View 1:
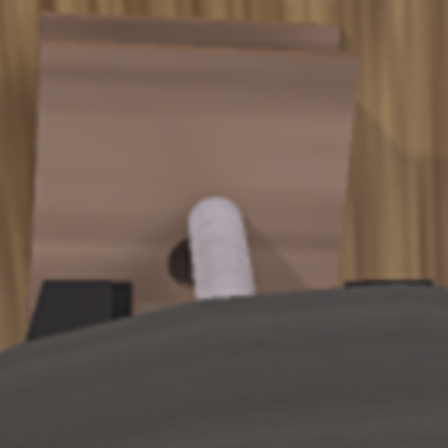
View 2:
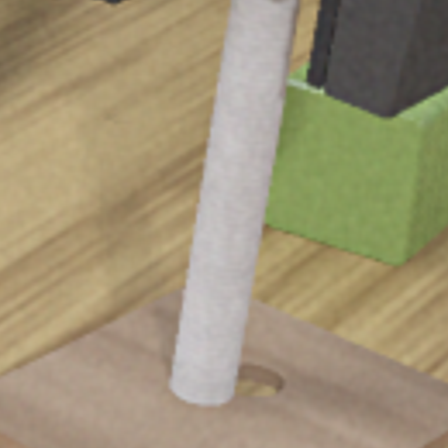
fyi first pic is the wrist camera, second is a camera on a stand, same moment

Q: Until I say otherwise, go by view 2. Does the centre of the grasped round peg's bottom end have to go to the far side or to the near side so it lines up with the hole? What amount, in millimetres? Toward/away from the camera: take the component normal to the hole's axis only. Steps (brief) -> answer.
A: View 2: leading end at [202, 388], hole at [250, 380]
View 1: leading end at [215, 222], hole at [196, 263]
Let g be the gap along the axis, d the offset away from view 2's camera, and s the offset to the right in view 2
s ≈ -3.9 mm
In view 2 it looks -1.1 mm out along the axis: 0.88 g + 0.47 d = -1.1
In view 1 it looks -3.5 mm out along the axis: 0.38 g + 0.88 d + 0.27 s = -3.5
Solving: g = 0.3 mm, d = -2.9 mm
Answer: Far side, 2.9 mm
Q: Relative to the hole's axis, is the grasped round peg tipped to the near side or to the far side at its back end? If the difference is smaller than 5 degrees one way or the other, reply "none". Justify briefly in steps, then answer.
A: If it were straight, the grasped round peg would be seen about 62° from end-on
It's seen about 60° from end-on
Its back end leans 62 - 60 = 2° to the near side, so its leading end points to the far side
Answer: none
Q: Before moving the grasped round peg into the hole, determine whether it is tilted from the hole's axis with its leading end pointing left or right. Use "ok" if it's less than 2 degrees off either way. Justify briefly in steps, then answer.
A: Leading end at [202, 388]
30 mm back along its center line: [257, 53]
If it were straight, that would be at [240, 47]
The difference has a component of 18.0 px right
At about 12.97 px/mm, that's 18.0 / 12.97 = 1.4 mm
Its back end leans asin(1.4 / 30) = 3° that way, so its leading end points left
Answer: Left
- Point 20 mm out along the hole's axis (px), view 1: [216, 344]
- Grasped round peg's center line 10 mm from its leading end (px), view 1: [220, 259]
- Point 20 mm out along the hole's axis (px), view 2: [276, 160]
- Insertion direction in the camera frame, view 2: [-0.10, 0.84, 0.53]
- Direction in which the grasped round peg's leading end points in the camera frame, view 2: [-0.15, 0.82, 0.55]
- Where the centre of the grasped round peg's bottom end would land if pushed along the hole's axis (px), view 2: [201, 391]
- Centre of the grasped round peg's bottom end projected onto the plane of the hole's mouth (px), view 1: [215, 221]
